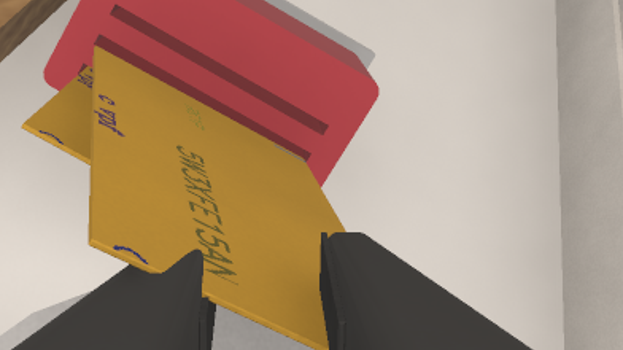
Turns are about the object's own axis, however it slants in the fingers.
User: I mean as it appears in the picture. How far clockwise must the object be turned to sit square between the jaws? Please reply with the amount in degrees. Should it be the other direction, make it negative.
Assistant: -32

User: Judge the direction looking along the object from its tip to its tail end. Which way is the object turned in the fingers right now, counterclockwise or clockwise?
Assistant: counterclockwise
